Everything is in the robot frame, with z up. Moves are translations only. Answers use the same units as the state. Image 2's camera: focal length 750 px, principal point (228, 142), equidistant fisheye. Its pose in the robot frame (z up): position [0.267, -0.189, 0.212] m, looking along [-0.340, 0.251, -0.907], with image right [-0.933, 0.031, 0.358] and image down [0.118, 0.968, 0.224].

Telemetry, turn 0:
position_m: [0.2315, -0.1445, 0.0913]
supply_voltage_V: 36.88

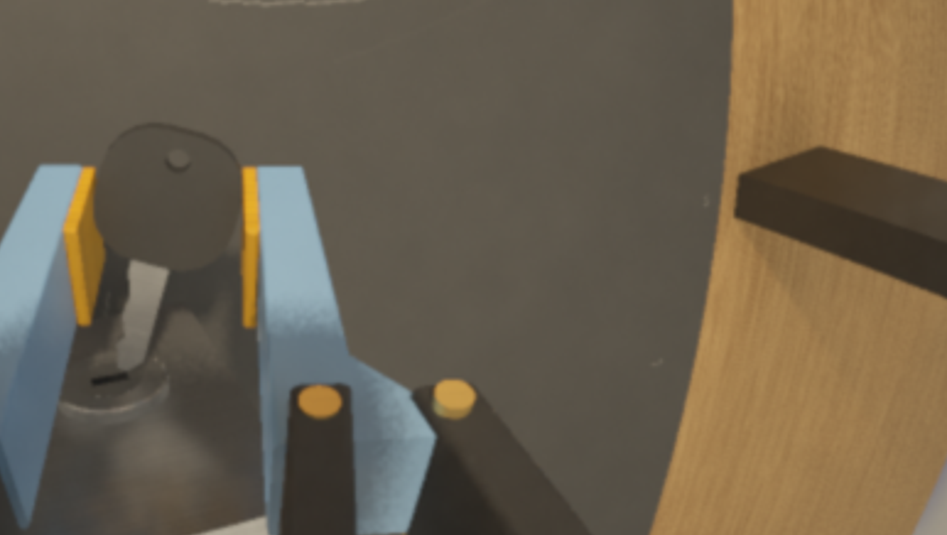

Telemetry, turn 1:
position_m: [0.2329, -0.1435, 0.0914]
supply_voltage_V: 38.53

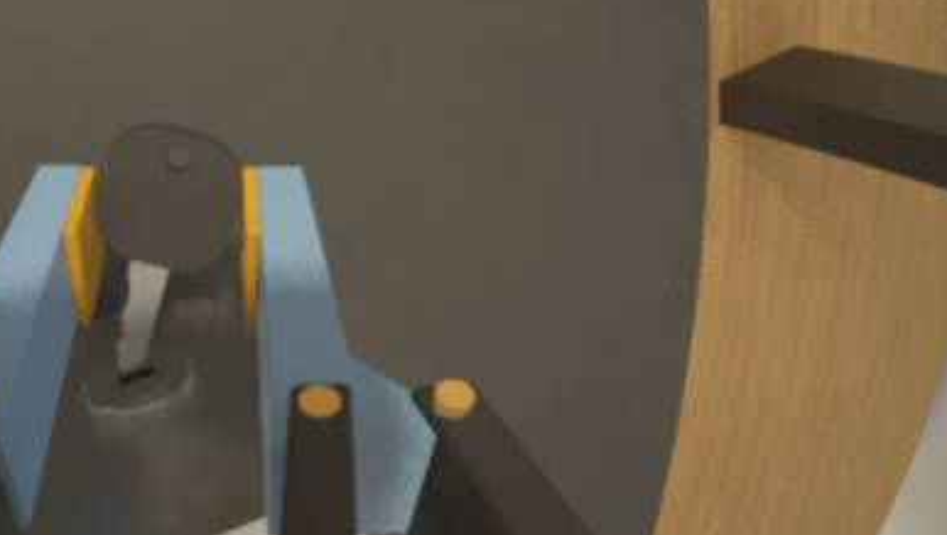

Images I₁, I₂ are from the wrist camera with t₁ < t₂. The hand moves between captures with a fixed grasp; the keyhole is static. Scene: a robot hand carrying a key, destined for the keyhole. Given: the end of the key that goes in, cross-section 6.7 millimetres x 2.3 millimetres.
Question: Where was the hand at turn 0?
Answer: [0.2315, -0.1445, 0.0913]
